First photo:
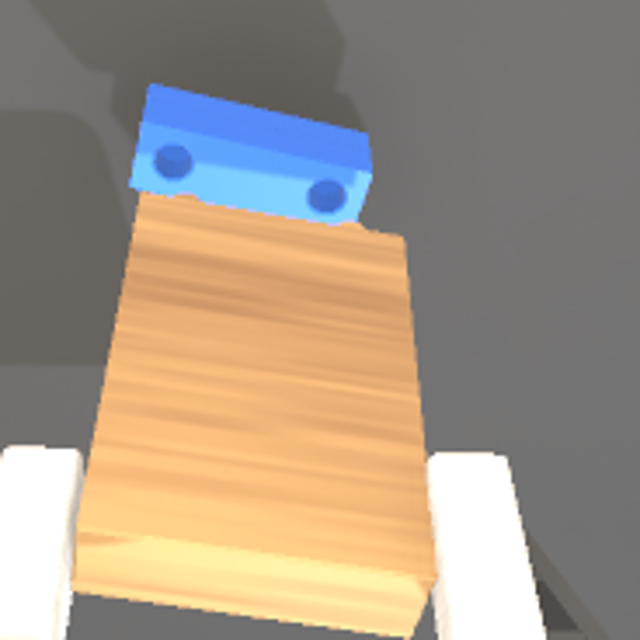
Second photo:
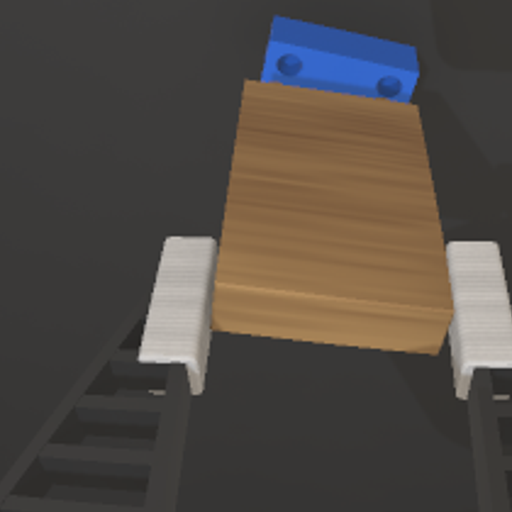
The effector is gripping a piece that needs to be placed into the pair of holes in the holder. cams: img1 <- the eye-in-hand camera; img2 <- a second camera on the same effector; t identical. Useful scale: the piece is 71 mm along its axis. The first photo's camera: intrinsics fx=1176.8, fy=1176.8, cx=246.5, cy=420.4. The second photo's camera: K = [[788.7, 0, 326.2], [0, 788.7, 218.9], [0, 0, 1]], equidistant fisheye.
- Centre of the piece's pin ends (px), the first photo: (267, 219)
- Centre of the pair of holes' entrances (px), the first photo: (250, 180)
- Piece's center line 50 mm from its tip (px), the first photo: (257, 448)
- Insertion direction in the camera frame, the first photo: [0.02, -0.66, 0.75]
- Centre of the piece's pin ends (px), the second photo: (327, 97)
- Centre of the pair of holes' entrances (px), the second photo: (339, 77)
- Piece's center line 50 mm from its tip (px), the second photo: (330, 236)
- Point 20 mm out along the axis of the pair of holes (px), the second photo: (339, 122)
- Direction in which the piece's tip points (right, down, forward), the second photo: [-0.01, -0.63, 0.77]
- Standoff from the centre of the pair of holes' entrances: 10.6 mm
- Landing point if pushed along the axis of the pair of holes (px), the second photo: (328, 74)
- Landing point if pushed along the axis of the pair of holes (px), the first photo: (268, 184)
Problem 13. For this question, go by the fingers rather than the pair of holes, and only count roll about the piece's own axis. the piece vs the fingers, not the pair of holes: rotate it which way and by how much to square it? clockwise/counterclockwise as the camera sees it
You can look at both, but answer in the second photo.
counterclockwise, 9.6°
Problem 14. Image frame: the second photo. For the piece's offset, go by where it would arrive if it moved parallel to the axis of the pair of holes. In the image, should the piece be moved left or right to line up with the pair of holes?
Right
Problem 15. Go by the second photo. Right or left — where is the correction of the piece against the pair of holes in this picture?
Right
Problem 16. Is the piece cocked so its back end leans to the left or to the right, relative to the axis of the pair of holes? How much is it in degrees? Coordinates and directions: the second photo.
Right, 1.4°
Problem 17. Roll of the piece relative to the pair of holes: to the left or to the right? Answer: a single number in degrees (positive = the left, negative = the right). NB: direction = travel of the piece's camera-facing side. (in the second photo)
3.7
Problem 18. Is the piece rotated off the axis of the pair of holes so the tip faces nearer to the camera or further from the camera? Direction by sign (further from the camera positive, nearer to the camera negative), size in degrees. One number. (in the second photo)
2.1
